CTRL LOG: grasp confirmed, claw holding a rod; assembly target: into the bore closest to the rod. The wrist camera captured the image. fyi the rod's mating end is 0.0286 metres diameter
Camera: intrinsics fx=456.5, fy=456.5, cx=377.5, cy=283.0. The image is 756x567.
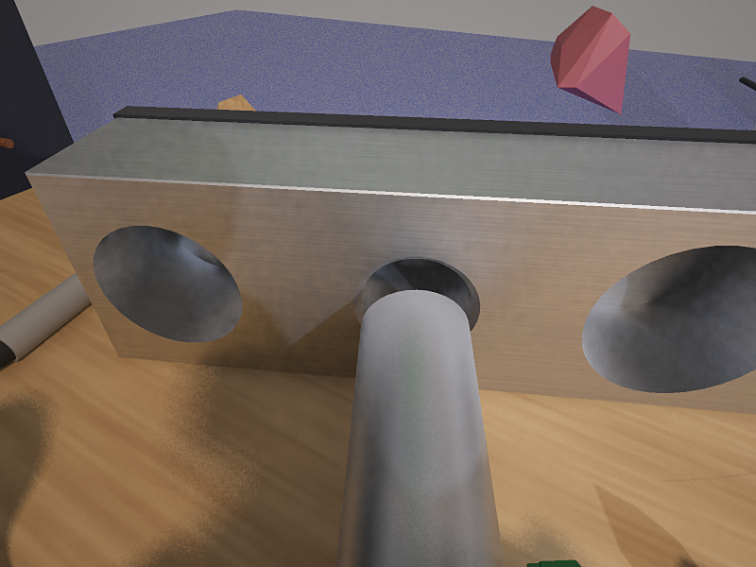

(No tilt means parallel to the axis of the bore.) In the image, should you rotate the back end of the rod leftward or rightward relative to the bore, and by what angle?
Leftward, 4°
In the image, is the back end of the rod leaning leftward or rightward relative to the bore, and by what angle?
Rightward, 4°
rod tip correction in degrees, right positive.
4
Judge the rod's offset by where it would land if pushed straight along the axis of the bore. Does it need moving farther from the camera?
No.
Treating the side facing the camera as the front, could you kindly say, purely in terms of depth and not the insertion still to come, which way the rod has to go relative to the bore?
Toward the front
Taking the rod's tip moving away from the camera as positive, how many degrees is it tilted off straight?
-2°
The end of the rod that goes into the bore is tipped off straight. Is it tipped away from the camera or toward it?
toward
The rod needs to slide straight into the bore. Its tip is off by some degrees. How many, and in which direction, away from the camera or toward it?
2 degrees, toward the camera.
